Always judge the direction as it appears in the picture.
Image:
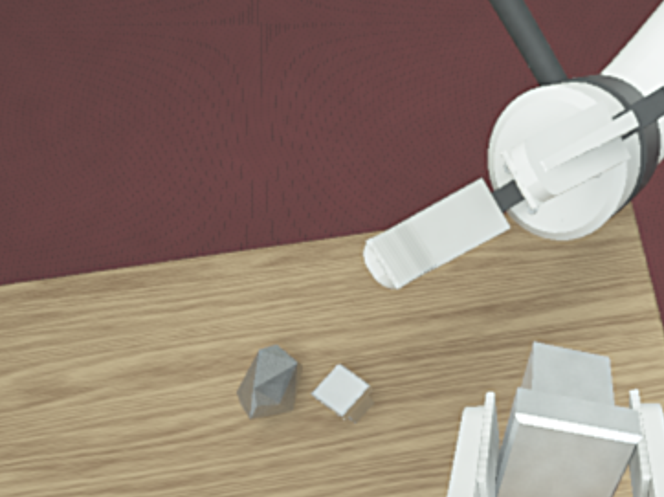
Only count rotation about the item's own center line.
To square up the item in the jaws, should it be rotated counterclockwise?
yes
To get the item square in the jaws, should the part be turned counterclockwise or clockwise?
counterclockwise
